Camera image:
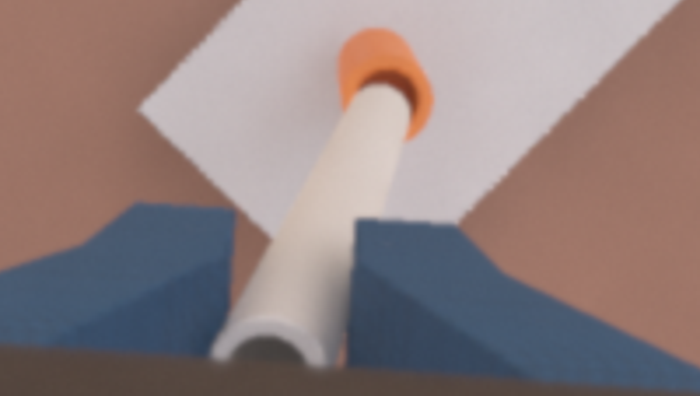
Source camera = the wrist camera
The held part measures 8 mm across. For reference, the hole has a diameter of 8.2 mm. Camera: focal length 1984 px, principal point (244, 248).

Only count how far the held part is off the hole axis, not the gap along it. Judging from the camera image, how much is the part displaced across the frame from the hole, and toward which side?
1.5 mm toward the left

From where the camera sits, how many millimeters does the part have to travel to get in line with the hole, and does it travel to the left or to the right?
1.5 mm, to the right

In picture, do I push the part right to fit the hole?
Yes

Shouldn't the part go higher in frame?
Yes

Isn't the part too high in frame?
No

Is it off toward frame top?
No

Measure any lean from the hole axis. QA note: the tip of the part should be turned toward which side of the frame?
Left

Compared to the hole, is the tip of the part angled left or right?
Right.
